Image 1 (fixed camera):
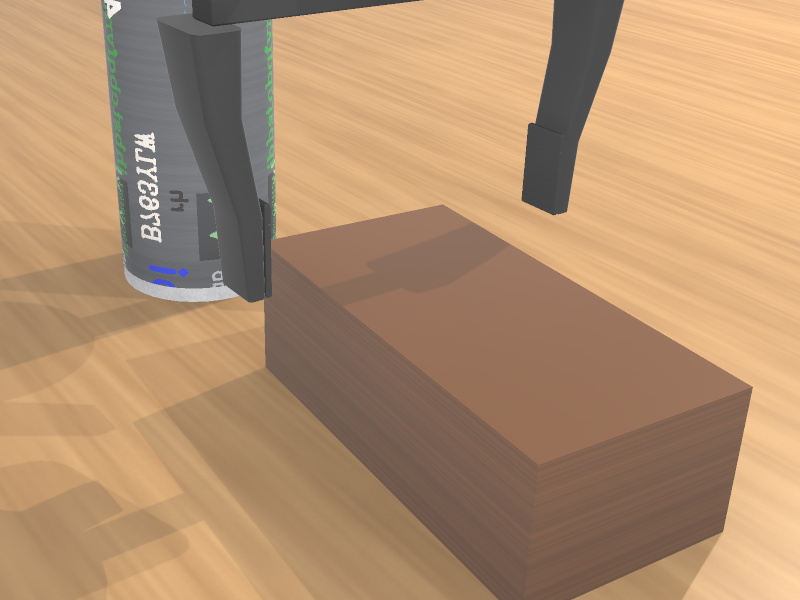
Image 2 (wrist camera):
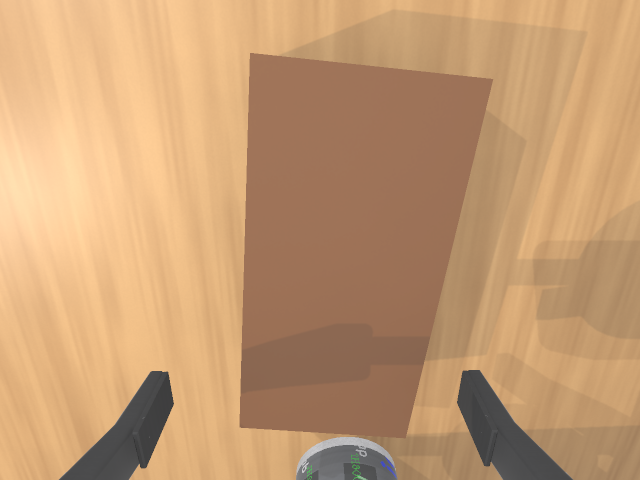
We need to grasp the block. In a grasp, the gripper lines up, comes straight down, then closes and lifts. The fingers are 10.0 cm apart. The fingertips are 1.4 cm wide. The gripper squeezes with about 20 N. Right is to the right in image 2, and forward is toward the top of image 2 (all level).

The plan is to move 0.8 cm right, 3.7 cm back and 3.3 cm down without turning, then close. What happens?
The fingers miss it, and close on air.
